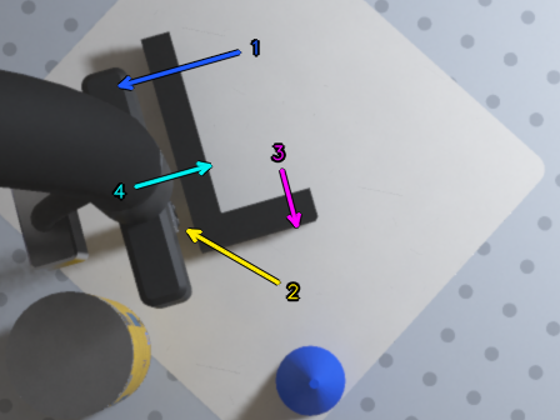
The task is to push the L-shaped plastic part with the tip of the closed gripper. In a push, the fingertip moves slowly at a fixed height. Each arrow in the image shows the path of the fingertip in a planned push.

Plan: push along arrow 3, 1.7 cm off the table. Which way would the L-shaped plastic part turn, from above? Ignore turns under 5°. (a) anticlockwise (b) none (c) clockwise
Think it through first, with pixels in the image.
The push goes from (282, 170) to (296, 225).
In the image, it goes mostly down.
The center of mass is at (210, 165).
The push's line passes right of the center of mass.
Pushing down, right of the center of mass, turns it clockwise.
Answer: c
